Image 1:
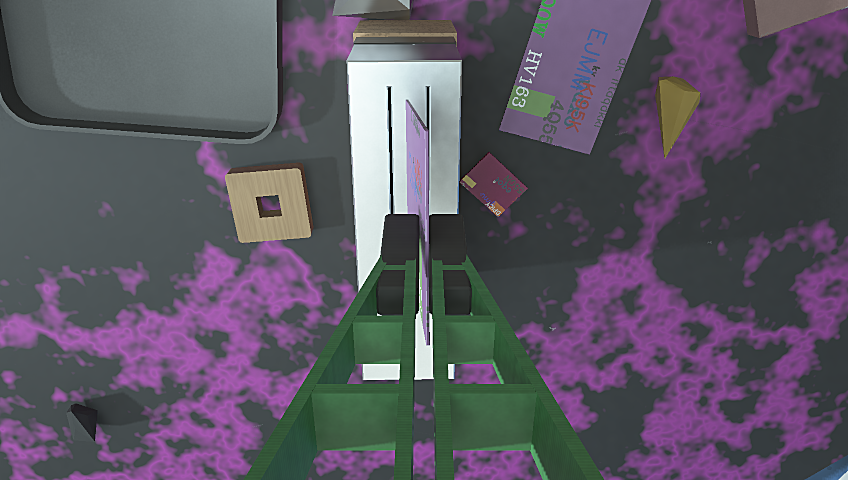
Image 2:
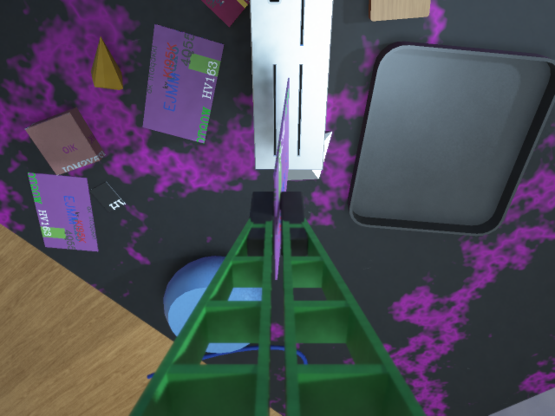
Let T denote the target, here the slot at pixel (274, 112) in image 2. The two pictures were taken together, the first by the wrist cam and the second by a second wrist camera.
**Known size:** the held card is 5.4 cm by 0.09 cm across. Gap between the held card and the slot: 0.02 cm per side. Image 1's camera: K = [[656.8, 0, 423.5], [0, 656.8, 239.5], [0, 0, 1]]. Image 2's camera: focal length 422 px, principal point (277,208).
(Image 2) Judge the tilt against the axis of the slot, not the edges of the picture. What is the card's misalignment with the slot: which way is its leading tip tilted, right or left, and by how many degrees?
Right, 3 degrees

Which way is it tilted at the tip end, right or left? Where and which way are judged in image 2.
right

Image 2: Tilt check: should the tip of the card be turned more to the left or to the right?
left

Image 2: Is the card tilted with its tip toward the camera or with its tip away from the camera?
It's tilted 8° with its tip toward the camera.

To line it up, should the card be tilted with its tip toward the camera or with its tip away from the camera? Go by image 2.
Tilt it 8° with its tip away from the camera.

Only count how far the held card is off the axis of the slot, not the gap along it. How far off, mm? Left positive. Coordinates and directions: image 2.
-8 mm

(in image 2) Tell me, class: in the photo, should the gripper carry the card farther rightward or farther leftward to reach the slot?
It should carry it farther leftward.
